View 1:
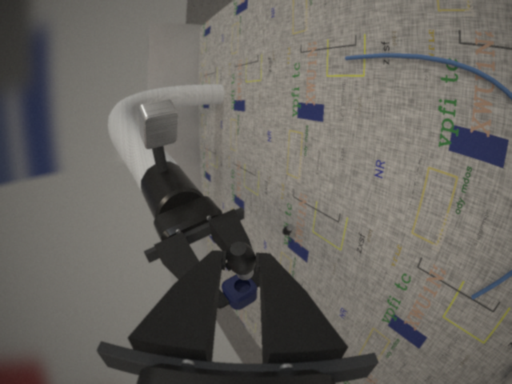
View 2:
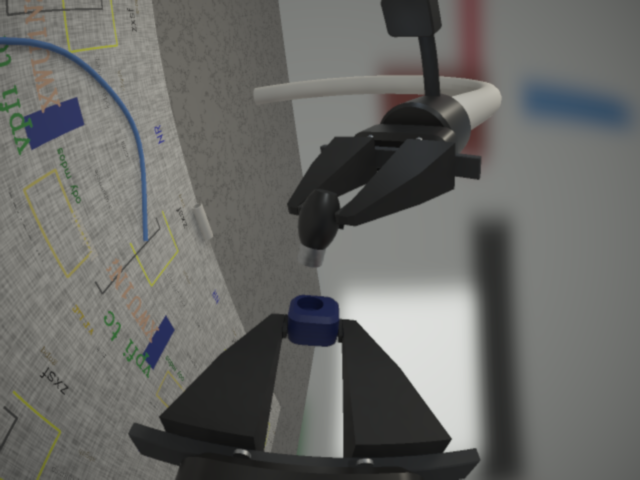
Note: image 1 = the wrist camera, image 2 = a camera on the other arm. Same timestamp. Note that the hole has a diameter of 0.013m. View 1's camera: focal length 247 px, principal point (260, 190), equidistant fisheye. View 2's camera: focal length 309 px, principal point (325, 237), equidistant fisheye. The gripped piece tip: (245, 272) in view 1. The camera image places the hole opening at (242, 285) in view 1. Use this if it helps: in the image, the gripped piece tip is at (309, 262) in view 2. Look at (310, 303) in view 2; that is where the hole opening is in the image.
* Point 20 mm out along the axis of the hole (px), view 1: (241, 271)
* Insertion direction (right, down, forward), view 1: [-0.02, 0.79, 0.62]
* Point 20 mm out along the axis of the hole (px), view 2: (312, 266)
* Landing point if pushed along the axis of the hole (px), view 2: (307, 300)
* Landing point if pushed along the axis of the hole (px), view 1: (246, 286)

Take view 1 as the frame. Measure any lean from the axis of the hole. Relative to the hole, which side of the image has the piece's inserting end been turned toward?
Right

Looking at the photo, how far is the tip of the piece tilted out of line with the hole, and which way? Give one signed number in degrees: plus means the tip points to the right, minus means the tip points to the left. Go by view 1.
6°

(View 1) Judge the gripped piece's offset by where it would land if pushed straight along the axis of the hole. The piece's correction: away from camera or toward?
Away from the camera.

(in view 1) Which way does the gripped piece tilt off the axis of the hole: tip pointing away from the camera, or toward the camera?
Away

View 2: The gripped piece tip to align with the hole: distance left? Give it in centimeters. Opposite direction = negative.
-0.2

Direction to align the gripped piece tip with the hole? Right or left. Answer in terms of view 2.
Right
